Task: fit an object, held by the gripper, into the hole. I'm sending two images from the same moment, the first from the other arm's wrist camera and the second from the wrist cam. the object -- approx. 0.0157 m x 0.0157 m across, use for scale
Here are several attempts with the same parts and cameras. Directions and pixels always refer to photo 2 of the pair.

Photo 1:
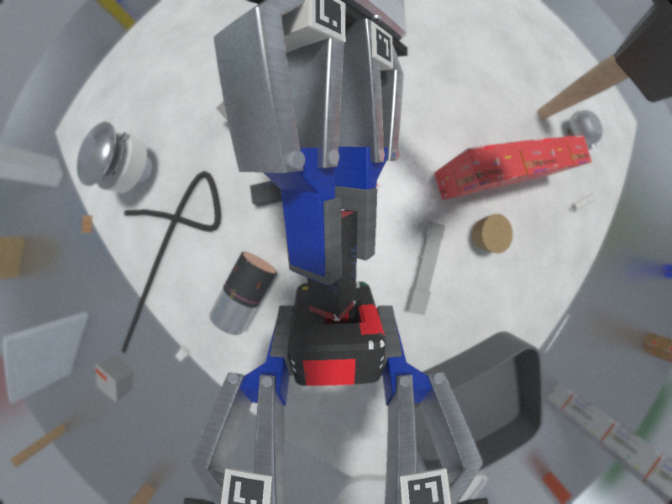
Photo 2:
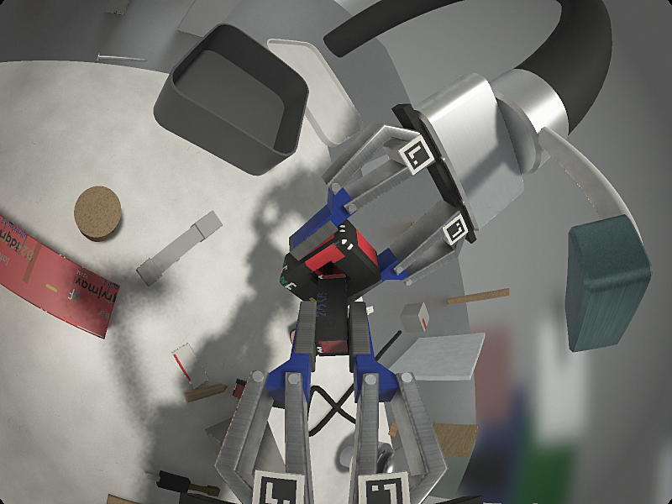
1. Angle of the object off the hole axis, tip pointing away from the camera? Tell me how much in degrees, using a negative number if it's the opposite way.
0.0

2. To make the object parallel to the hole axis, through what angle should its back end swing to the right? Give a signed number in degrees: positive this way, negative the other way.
0.0

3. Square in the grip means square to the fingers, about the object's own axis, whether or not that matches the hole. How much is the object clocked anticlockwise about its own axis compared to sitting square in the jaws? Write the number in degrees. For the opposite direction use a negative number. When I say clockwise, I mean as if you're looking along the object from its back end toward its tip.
6.2
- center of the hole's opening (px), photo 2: [328, 277]
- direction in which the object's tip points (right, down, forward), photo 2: [0.00, -0.62, 0.78]
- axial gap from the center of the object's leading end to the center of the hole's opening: 1 mm

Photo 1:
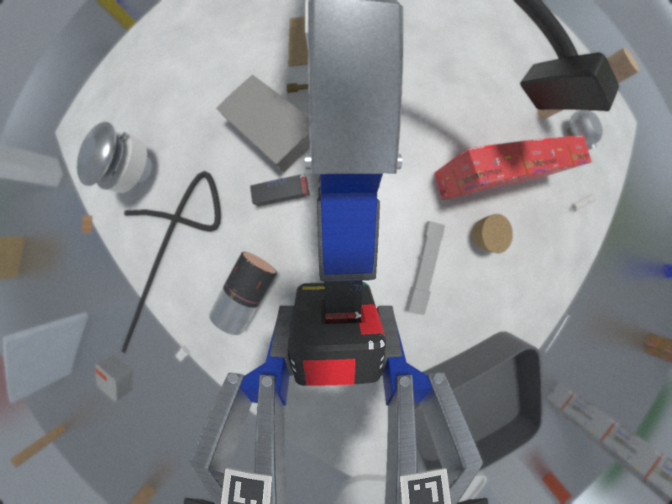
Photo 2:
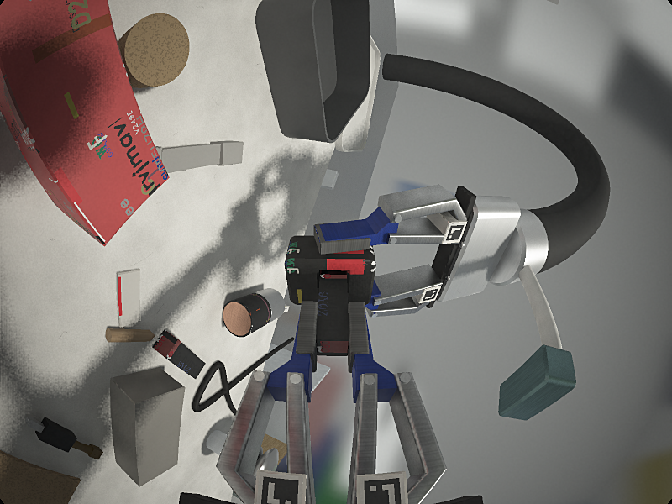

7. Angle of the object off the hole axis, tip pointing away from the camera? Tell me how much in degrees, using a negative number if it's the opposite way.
0.0

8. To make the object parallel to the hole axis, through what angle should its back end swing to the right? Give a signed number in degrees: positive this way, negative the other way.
0.0

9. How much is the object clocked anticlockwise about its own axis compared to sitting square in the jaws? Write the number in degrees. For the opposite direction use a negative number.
0.0
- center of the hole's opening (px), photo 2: [333, 282]
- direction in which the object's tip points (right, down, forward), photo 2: [0.00, -0.62, 0.78]
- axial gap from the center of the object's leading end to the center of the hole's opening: 1 mm

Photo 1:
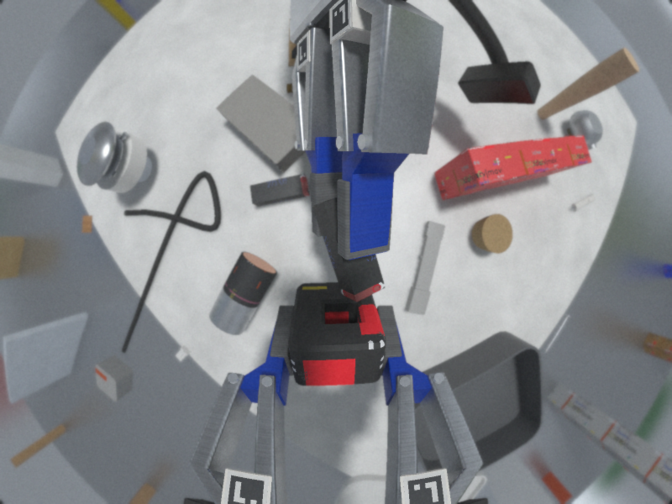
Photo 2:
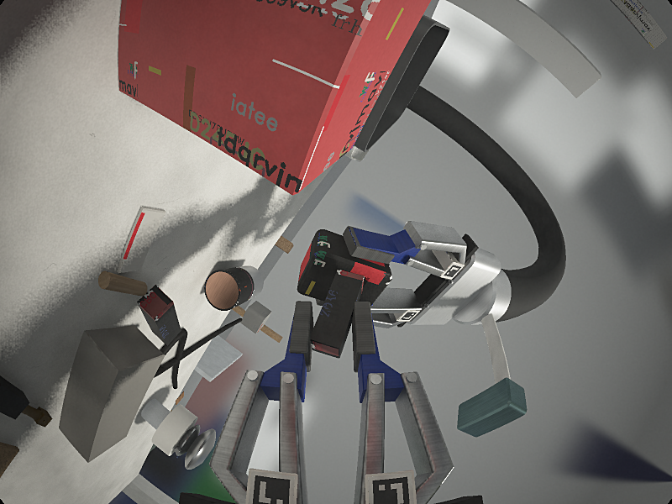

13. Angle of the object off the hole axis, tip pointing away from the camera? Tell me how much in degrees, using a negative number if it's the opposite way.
-9.4

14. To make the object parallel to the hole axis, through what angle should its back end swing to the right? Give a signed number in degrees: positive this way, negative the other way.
19.0

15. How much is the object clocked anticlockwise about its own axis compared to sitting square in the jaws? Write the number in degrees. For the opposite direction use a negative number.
1.8
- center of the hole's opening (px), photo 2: [348, 284]
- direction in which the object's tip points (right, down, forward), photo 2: [0.31, -0.72, 0.62]
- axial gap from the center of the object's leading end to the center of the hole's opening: 7 mm

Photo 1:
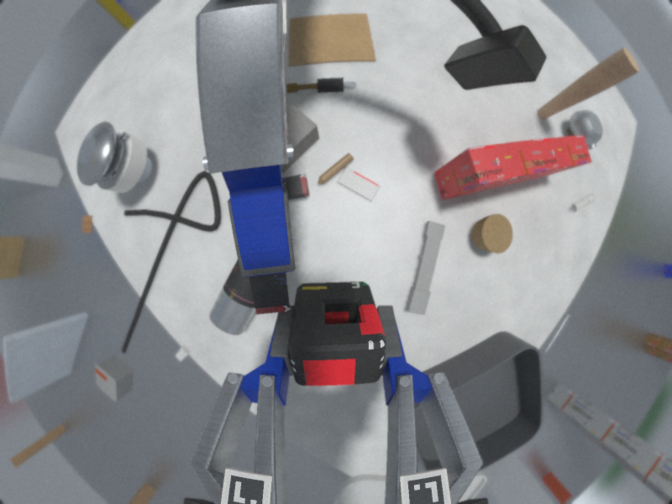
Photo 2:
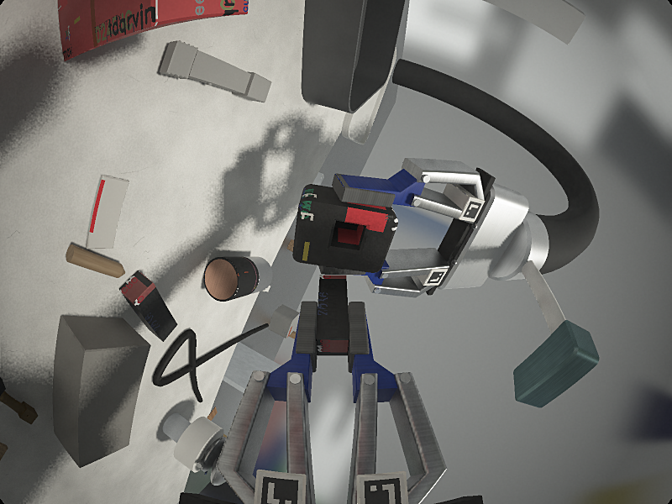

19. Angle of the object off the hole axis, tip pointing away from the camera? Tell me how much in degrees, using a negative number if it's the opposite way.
0.0

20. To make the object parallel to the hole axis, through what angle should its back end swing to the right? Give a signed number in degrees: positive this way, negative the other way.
0.0

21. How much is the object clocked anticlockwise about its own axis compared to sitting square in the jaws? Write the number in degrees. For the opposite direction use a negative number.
0.0
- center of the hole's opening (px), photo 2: [348, 237]
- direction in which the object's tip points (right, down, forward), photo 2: [0.00, -0.60, 0.80]
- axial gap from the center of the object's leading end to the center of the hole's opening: 3 mm
